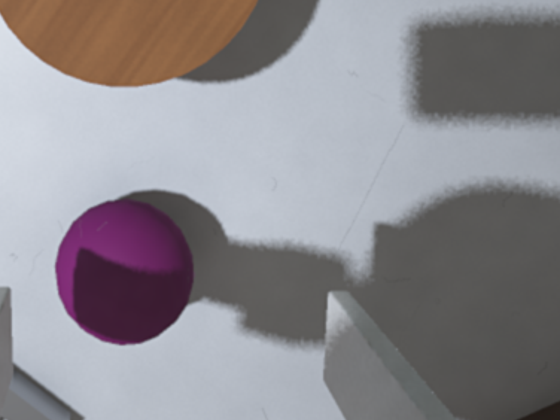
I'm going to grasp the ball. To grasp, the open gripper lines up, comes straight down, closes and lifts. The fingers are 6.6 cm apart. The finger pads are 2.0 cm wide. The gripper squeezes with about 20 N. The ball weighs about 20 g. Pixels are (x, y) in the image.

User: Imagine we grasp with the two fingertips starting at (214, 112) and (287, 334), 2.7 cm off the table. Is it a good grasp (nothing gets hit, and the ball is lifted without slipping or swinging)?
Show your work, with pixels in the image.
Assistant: Way in: clear.
Between the pads: nothing. They close 0.9 cm to the side of it.
Answer: No
